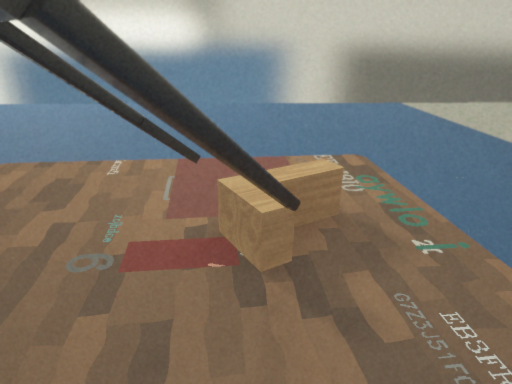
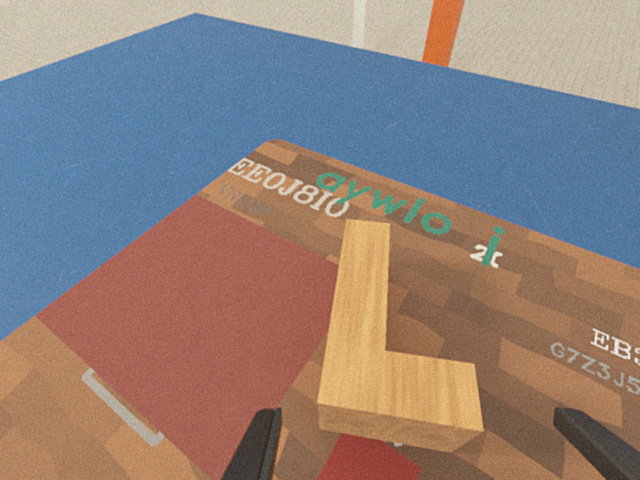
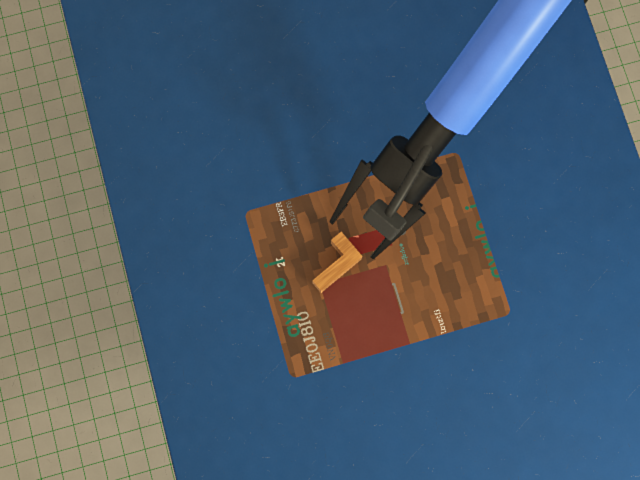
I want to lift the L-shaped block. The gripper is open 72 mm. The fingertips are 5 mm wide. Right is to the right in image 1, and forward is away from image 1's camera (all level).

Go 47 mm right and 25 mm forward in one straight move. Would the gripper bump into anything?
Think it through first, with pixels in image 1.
Path of the gripper's tip: [237, 178] to [322, 163]
Height above the table: 44 mm to 44 mm
Nothing is in the way.
Answer: No.
